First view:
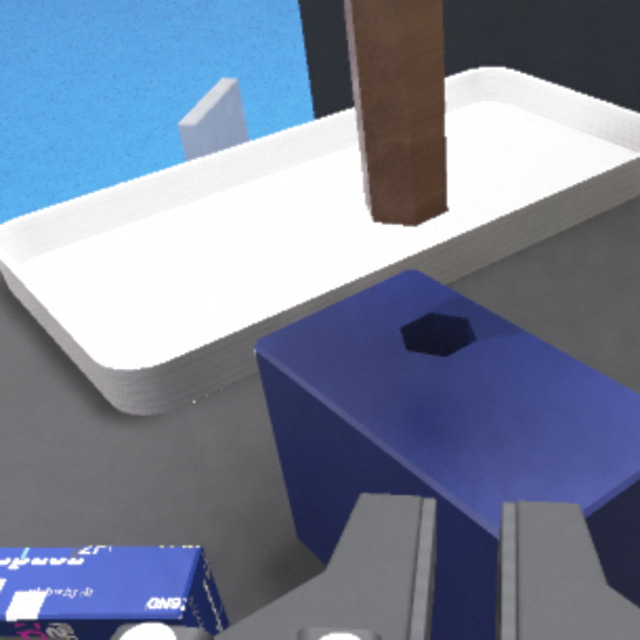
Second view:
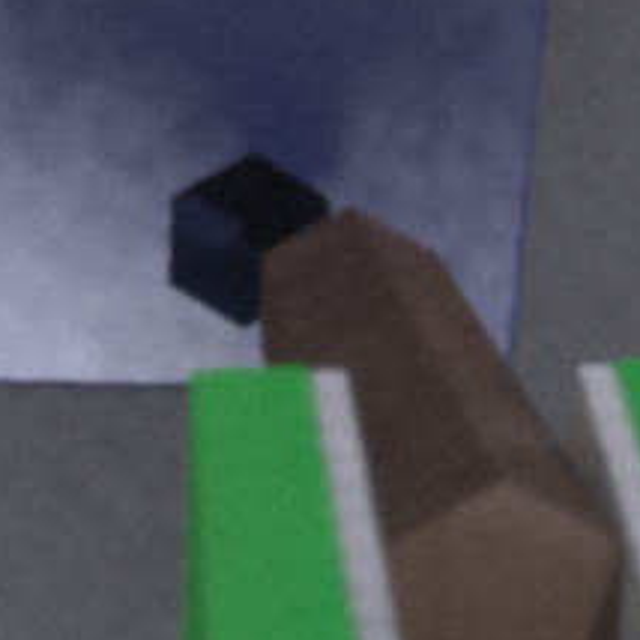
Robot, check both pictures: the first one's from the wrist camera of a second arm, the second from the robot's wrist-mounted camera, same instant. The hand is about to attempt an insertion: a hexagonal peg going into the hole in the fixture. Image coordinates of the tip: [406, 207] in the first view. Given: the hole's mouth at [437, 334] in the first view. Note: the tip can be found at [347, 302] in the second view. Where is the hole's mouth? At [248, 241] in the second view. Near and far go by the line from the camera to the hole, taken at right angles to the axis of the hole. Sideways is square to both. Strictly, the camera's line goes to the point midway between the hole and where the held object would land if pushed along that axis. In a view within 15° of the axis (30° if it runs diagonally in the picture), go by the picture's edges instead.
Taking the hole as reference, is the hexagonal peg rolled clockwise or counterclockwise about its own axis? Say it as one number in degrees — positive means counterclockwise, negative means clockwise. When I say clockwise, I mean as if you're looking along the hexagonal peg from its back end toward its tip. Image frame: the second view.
3

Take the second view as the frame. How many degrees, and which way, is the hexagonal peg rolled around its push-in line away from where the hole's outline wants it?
3° counterclockwise.
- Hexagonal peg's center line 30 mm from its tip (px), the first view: [393, 24]
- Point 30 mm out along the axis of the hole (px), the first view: [431, 188]
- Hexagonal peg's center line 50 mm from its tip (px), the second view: [453, 522]
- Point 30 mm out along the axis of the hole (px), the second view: [284, 337]
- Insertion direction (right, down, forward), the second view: [-0.02, -0.33, 0.94]
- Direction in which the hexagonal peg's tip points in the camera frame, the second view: [-0.02, -0.33, 0.94]
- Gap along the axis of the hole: 25 mm
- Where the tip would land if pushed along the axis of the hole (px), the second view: [310, 225]
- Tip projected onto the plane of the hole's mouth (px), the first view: [414, 326]
